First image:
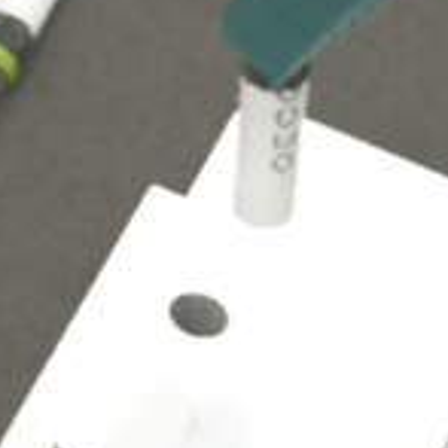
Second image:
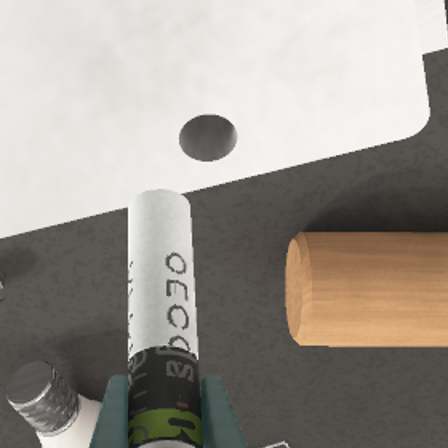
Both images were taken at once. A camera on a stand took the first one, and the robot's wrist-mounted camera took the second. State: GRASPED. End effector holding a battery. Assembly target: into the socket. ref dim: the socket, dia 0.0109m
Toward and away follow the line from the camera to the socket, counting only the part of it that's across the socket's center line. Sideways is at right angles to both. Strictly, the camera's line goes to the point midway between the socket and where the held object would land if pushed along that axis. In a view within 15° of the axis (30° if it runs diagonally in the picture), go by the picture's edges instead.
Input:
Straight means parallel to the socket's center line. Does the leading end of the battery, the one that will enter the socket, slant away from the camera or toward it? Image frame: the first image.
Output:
toward

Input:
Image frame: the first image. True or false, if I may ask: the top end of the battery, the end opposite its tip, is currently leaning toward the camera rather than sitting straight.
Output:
False

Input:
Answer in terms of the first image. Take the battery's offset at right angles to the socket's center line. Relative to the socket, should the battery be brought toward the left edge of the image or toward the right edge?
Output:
It should be brought toward the left edge.

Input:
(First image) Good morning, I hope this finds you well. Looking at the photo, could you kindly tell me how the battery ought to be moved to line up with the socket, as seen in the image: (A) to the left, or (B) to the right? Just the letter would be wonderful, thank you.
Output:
A
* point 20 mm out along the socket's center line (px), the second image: (214, 208)
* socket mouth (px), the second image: (208, 138)
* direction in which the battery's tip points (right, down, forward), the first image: [0.09, 0.78, 0.62]
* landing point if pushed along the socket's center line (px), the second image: (157, 136)
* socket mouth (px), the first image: (198, 315)

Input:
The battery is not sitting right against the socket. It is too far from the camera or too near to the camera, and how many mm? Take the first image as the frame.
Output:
Too far from the camera, by 8 mm.

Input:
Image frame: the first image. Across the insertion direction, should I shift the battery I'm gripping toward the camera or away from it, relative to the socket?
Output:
I should shift it toward the camera.
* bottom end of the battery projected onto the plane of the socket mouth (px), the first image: (236, 289)
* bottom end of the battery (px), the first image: (262, 211)
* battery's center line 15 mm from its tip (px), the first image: (268, 142)
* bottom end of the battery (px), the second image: (159, 207)
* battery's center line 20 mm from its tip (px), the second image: (161, 308)
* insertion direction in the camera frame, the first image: [-0.05, 0.69, 0.72]
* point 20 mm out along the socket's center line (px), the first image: (224, 237)

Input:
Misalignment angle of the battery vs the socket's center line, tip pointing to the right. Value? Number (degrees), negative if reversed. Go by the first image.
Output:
10

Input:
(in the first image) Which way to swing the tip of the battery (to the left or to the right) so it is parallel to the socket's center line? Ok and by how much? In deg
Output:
10° left
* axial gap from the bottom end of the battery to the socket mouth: 20 mm
